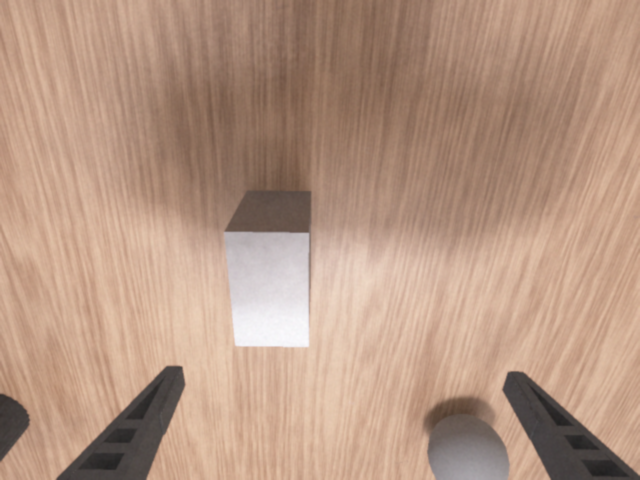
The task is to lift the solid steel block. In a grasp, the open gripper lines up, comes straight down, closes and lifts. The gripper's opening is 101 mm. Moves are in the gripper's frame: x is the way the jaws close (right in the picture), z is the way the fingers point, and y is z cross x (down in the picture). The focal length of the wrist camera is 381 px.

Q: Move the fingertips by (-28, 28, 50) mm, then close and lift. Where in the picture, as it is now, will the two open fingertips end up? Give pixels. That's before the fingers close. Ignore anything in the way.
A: (165, 339) and (383, 343)

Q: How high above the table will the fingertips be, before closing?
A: 28 mm

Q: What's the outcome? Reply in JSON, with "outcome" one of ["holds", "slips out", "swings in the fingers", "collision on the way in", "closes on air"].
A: {"outcome": "closes on air"}

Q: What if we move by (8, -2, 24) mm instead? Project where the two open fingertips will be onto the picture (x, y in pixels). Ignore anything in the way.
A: (225, 322) and (498, 327)

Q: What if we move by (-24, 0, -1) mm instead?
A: (104, 377) and (429, 382)

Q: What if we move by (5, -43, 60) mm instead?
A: (231, 185) and (477, 191)

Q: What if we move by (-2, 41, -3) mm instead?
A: (192, 470) and (477, 473)

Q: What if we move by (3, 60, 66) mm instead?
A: (243, 366) and (430, 369)

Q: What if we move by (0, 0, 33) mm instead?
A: (211, 311) and (467, 316)
